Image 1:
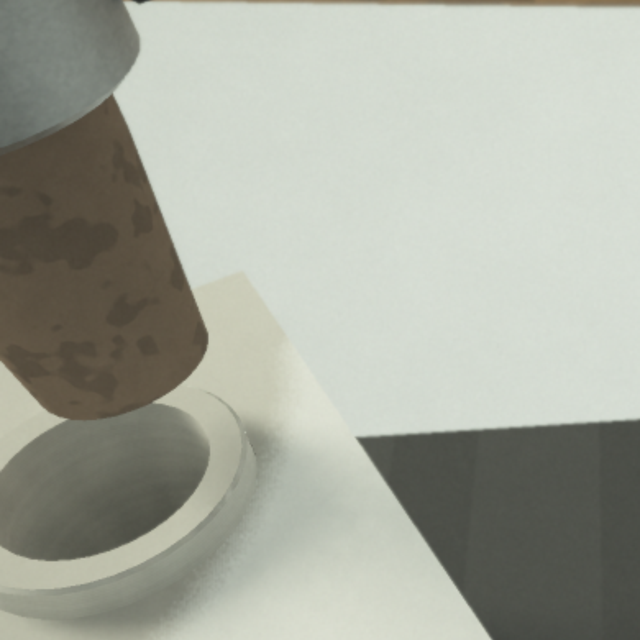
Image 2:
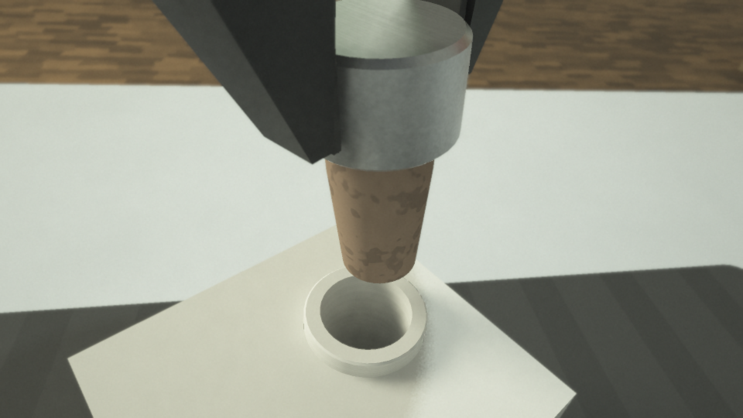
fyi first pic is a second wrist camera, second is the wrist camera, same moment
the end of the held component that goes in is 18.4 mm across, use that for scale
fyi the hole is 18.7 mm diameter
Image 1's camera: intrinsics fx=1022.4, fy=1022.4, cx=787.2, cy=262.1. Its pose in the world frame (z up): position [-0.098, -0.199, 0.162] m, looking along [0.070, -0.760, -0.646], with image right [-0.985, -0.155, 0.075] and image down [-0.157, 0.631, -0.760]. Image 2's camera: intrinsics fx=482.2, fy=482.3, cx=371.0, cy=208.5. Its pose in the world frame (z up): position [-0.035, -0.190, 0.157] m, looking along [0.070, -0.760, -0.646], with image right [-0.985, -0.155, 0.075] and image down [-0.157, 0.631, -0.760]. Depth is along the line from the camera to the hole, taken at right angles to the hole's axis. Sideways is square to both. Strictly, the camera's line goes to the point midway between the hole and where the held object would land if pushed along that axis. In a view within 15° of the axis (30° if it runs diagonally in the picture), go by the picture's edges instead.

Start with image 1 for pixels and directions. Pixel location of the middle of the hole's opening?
(101, 476)

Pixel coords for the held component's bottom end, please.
(124, 361)

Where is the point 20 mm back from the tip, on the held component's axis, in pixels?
(20, 190)

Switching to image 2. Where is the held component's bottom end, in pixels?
(379, 255)

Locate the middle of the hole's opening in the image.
(366, 309)

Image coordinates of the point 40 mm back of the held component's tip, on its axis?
(380, 65)

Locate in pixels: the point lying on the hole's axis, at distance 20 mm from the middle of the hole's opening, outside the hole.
(374, 238)

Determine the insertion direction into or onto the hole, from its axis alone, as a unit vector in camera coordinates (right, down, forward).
[-0.07, 0.76, 0.65]

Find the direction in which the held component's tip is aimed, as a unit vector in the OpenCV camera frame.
[0.01, 0.76, 0.65]

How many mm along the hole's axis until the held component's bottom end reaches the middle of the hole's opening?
9.0 mm

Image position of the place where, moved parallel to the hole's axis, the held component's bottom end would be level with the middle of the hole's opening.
(375, 284)

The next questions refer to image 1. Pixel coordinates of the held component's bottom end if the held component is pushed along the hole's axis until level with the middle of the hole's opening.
(155, 423)

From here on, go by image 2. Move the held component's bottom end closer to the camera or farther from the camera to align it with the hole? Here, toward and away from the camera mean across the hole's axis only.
Closer

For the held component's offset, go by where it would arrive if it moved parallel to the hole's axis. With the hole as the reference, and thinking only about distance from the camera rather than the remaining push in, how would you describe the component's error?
Further from the camera than the target

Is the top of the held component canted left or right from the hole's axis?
Left
